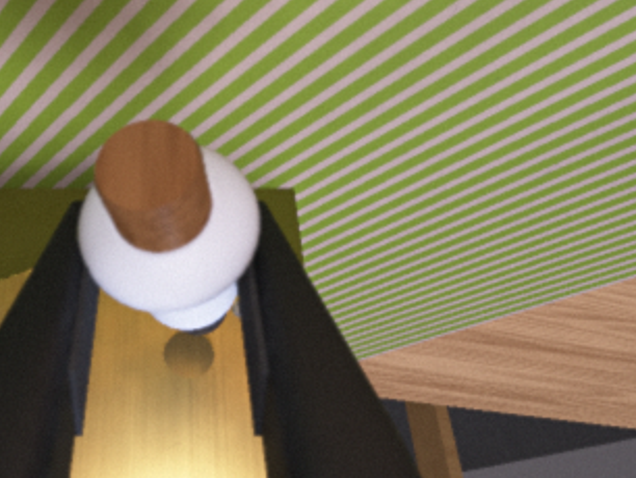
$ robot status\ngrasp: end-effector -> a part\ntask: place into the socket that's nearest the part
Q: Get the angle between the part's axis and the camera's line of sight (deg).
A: 20 deg
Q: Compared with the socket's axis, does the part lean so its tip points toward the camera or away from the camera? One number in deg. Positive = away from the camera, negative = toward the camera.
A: 2
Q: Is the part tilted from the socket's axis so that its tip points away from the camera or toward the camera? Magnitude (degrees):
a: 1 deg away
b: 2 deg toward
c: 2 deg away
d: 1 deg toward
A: c
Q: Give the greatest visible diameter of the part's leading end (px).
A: 55 px
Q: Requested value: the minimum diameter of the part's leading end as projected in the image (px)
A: 53 px
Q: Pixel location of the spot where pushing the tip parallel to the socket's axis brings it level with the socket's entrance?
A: (194, 345)
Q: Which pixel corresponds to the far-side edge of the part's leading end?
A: (201, 280)
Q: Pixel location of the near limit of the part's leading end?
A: (196, 334)
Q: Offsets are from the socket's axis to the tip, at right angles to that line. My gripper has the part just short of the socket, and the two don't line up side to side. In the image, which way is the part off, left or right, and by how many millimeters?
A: Right, 1 mm
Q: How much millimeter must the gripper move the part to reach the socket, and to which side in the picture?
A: 1 mm to the left
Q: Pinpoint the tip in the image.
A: (198, 307)
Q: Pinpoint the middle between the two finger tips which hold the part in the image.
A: (168, 227)
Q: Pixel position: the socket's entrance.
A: (189, 351)
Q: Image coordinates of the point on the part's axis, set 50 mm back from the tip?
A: (162, 207)
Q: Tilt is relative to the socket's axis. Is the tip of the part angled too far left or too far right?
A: Too far right
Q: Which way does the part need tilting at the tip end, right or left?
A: Left
